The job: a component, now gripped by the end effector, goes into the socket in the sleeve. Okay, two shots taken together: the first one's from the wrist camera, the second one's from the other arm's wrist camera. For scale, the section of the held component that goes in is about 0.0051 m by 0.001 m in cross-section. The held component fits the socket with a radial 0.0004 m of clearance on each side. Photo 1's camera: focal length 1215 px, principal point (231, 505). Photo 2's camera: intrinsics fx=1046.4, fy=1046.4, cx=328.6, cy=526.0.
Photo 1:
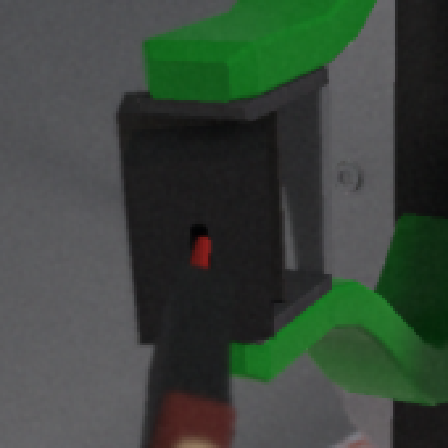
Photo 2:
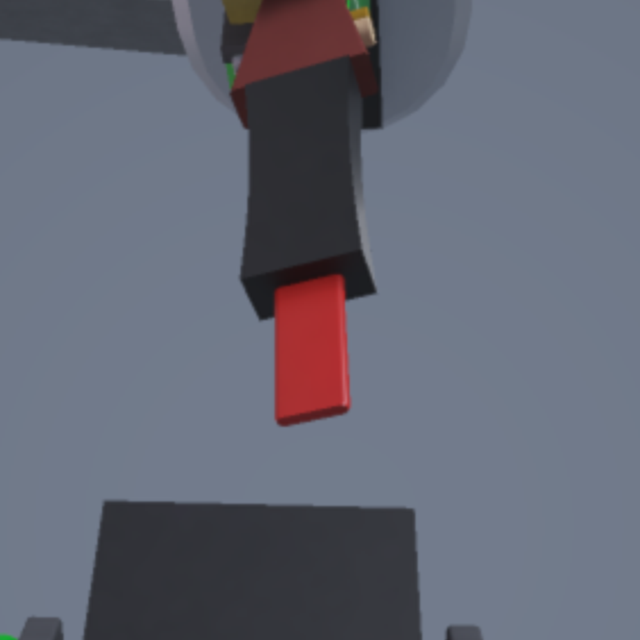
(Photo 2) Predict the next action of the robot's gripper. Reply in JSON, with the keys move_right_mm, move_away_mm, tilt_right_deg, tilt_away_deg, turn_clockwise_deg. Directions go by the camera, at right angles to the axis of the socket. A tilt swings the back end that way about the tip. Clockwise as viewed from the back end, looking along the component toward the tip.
{"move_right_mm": -2.9, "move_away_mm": 0.3, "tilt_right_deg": 2, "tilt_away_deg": 0, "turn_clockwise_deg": -19}
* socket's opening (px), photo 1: (200, 255)
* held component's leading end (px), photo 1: (196, 265)
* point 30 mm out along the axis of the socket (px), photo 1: (186, 397)
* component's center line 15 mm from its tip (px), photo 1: (189, 342)
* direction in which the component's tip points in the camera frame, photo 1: [0.01, -0.52, 0.85]
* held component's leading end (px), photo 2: (312, 416)
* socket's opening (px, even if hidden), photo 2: (261, 566)
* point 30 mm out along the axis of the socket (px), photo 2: (275, 226)
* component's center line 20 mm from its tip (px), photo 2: (307, 212)
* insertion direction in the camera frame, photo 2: [0.00, 0.83, -0.56]
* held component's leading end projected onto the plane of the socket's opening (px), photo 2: (310, 565)
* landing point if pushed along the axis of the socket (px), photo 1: (201, 223)
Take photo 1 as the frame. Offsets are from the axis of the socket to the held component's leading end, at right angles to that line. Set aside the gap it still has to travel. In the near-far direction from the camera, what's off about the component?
It's too near the camera.
